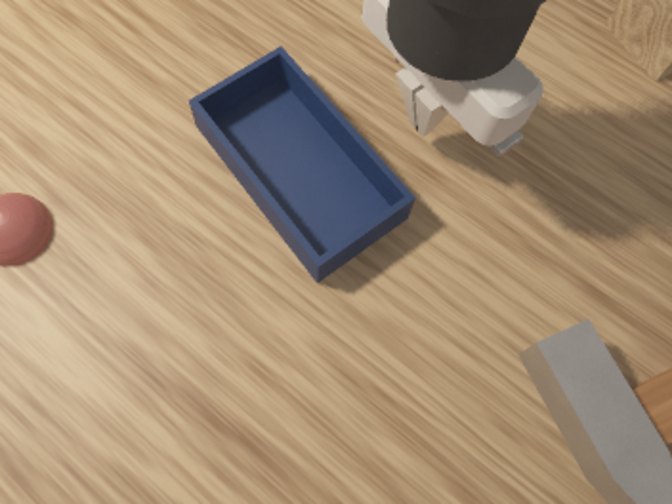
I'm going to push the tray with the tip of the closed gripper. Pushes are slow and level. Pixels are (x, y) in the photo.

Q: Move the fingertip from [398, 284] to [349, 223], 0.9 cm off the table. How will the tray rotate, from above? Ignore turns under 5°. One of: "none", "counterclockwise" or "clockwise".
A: none
